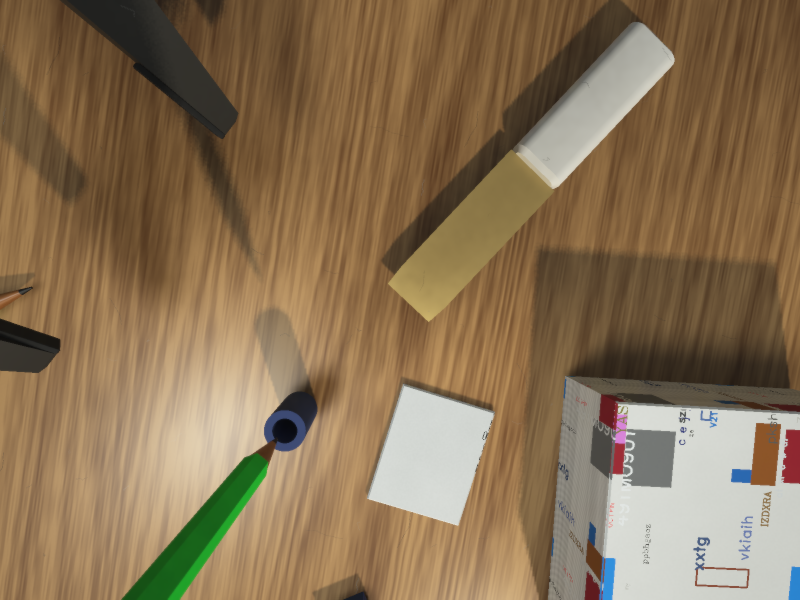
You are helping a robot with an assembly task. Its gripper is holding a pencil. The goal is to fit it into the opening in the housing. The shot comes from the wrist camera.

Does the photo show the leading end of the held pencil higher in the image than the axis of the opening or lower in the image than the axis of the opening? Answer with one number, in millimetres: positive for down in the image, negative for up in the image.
-1.8
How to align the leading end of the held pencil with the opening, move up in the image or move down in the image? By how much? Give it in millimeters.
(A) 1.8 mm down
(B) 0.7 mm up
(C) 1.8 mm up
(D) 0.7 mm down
A
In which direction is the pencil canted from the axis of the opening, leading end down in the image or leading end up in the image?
Up
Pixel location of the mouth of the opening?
[284, 431]
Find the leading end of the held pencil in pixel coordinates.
[276, 438]
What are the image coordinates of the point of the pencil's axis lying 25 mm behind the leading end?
[242, 482]
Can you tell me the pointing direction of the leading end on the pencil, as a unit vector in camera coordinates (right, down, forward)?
[0.06, -0.10, 0.99]
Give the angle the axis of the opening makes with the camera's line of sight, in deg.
23
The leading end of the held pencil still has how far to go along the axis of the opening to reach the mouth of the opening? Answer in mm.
11.7 mm
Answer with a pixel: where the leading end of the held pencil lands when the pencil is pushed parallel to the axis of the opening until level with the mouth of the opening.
[285, 425]
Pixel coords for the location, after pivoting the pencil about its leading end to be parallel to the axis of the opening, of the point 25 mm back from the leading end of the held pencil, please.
[251, 475]
